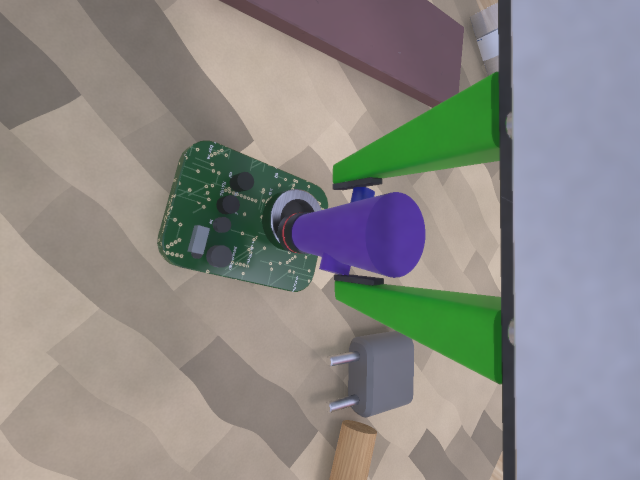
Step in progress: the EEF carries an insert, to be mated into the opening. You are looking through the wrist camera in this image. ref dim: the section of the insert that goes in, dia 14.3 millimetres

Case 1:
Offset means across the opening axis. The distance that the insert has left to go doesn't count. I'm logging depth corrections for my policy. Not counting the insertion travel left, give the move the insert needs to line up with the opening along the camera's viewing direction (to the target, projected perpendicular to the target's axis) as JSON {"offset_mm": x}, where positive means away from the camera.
{"offset_mm": 4}
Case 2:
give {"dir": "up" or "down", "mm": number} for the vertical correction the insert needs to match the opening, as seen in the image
{"dir": "up", "mm": 5}
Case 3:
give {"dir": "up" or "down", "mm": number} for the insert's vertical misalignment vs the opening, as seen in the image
{"dir": "down", "mm": 5}
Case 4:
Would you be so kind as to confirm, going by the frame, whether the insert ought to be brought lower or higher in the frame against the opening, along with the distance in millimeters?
Higher, 5 mm
